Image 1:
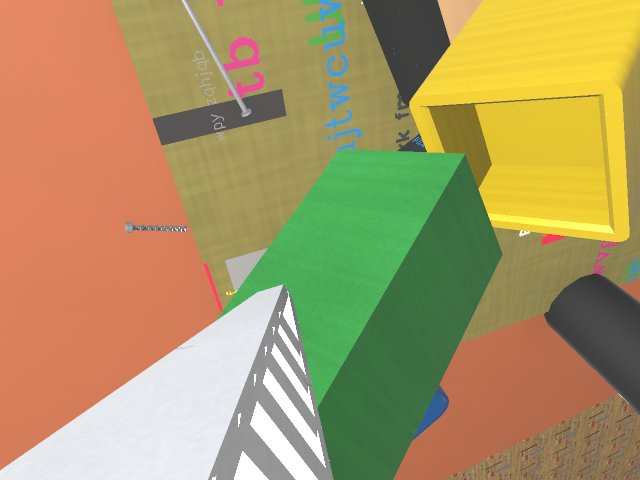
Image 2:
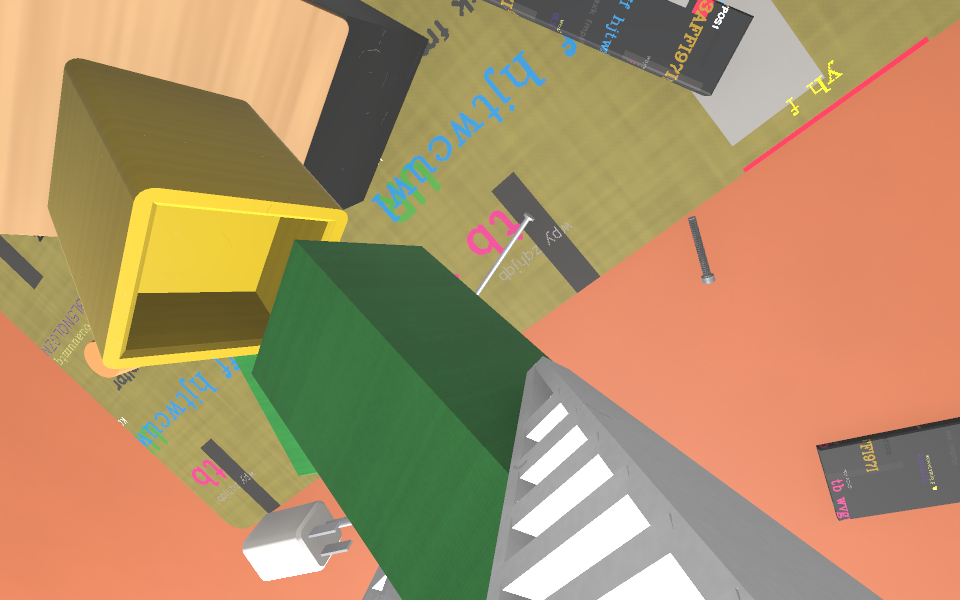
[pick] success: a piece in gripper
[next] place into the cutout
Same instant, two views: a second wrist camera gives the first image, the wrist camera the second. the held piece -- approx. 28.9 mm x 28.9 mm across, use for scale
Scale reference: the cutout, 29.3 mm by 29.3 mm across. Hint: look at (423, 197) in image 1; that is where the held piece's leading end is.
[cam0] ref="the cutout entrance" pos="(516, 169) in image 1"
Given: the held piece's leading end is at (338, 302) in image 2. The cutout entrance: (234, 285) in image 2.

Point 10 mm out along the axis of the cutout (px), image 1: (497, 206)
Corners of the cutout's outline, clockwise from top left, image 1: (426, 110), (596, 100), (608, 229), (464, 214)
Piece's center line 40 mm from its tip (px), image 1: (325, 360)
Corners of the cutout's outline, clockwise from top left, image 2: (159, 208), (330, 224), (286, 339), (126, 354)
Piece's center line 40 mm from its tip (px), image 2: (465, 445)
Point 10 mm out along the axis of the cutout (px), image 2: (255, 320)
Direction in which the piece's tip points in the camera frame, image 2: [-0.65, -0.57, 0.50]
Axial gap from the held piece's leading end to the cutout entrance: 8 mm
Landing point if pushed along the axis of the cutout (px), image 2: (320, 279)
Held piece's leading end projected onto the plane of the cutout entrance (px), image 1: (438, 171)
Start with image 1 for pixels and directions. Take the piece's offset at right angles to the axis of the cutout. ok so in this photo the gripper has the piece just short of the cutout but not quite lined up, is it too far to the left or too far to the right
too far to the left
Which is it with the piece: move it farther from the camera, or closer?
Move it closer to the camera, 11 mm.
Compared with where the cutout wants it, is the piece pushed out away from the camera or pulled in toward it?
Pushed out
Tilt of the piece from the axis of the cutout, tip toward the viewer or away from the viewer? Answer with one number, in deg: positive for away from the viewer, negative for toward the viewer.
-4
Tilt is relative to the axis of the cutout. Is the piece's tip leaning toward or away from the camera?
It's leaning toward the camera.
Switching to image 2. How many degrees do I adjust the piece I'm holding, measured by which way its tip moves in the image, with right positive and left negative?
3°
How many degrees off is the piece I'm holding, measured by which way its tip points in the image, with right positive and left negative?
-3°
